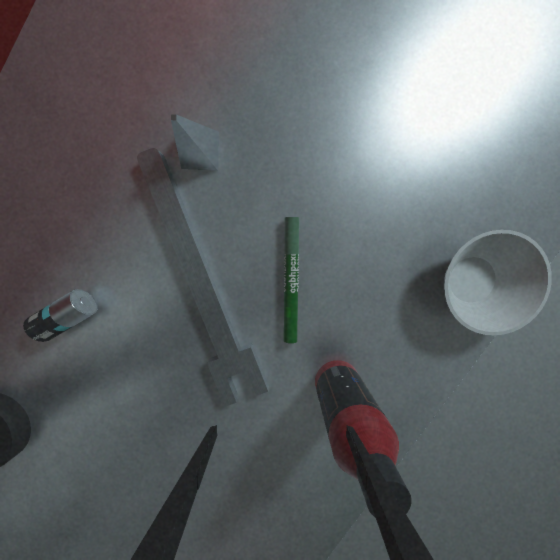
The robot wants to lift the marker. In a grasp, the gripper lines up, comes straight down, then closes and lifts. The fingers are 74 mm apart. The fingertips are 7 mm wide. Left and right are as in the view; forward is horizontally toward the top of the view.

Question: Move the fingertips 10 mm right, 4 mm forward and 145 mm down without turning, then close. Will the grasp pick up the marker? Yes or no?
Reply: No

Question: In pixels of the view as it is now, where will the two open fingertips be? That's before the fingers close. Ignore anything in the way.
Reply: [257, 339] and [322, 339]

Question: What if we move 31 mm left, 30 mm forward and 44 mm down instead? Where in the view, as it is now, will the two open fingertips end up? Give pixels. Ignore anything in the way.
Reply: [189, 351] and [290, 351]

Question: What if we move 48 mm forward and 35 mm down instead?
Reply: [227, 331] and [335, 331]

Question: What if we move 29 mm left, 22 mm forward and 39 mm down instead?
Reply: [188, 364] and [292, 364]

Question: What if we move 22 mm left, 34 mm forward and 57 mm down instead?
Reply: [205, 339] and [300, 339]

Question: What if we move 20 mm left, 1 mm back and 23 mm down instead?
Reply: [195, 408] and [307, 408]

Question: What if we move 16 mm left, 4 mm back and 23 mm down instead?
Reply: [201, 412] and [313, 412]

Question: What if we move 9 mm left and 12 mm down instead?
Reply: [206, 417] and [326, 417]

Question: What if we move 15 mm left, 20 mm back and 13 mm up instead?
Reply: [184, 481] and [323, 482]
